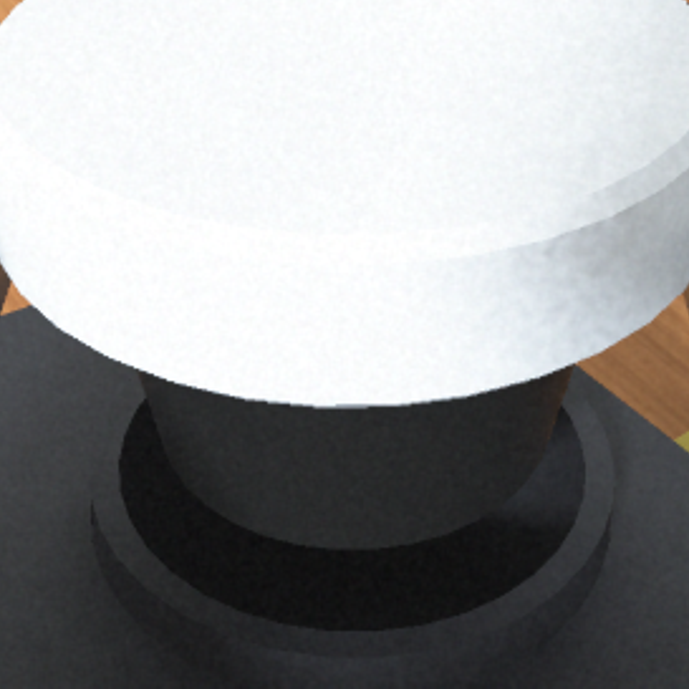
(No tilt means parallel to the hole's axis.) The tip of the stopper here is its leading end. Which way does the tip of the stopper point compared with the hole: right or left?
Right
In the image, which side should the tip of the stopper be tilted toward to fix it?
Left
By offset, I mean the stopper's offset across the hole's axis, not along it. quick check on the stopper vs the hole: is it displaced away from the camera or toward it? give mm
toward the camera, 2 mm
